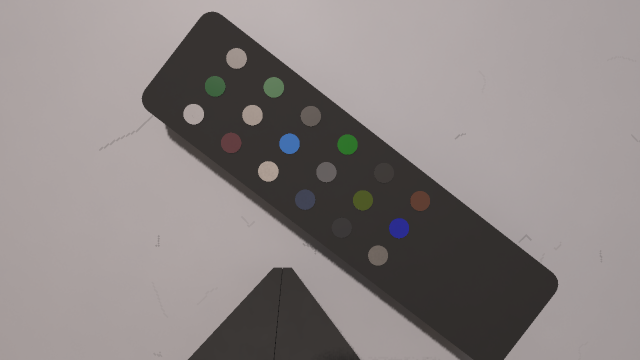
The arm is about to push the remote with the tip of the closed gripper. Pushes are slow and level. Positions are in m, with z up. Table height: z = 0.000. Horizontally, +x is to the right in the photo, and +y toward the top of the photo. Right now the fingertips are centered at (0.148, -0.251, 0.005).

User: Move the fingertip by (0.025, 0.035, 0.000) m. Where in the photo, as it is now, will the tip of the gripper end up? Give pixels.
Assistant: (349, 191)

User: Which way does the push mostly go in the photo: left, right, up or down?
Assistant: up

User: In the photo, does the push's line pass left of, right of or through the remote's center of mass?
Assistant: Through it

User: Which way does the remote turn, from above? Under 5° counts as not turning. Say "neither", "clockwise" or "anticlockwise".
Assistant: neither
